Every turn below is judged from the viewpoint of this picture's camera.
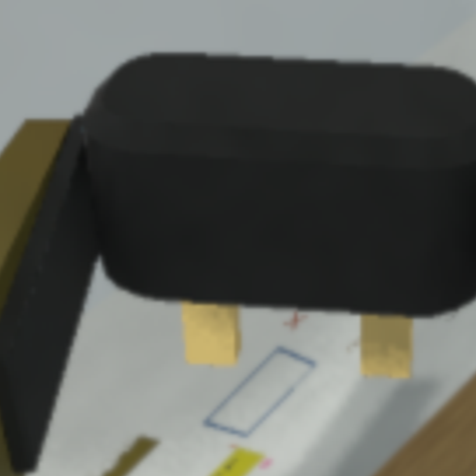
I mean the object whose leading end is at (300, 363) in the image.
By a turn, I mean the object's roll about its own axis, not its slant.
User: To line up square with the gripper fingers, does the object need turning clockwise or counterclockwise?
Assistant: Counterclockwise
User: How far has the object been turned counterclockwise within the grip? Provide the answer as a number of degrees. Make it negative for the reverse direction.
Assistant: -4.9
